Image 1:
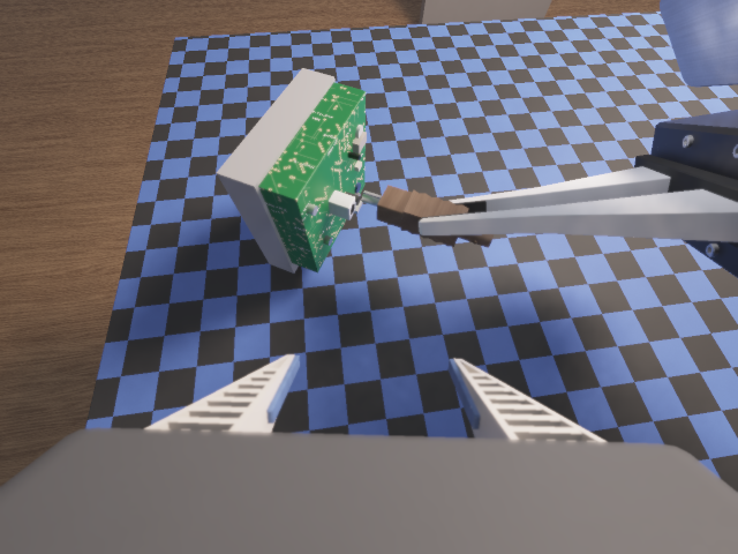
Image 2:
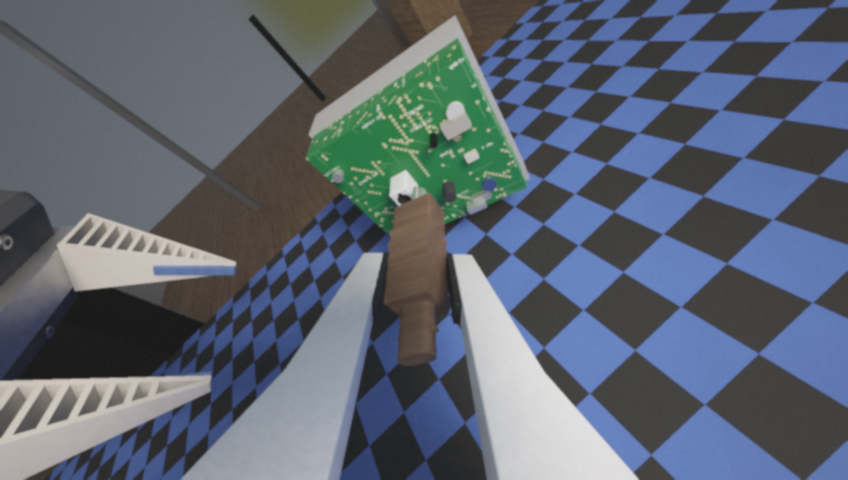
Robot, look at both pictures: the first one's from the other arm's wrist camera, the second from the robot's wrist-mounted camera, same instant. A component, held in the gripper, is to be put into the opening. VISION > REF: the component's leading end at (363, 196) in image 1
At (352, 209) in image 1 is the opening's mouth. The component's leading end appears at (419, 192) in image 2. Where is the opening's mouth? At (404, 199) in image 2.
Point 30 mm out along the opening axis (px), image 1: (403, 226)
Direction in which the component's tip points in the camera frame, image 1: [-0.92, -0.34, 0.18]
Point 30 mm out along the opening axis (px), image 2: (403, 251)
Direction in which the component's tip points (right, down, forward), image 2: [0.00, -0.74, 0.67]
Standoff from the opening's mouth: 2.9 mm
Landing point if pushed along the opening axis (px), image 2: (419, 188)
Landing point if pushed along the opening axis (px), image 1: (359, 194)

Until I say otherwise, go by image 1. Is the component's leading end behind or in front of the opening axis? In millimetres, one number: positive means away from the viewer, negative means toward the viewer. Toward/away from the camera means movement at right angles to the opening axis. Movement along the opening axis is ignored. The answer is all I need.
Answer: 4.1

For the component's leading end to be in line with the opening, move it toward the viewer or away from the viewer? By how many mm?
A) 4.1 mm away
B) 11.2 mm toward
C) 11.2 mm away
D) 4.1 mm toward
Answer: D

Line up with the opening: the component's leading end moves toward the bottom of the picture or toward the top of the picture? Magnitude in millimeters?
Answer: Down, 8.5 mm

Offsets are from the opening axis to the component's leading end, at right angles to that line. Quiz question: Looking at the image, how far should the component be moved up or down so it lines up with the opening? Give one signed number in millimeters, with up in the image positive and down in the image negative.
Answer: -8.5 mm

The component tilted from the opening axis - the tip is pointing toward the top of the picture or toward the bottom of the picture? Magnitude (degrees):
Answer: Down, 1 deg

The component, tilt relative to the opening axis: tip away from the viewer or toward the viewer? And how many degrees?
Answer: Away, 2 deg

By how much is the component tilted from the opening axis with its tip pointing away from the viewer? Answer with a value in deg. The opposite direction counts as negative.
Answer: 2

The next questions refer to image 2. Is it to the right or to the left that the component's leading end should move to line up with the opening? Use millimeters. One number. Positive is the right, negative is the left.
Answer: -6.8
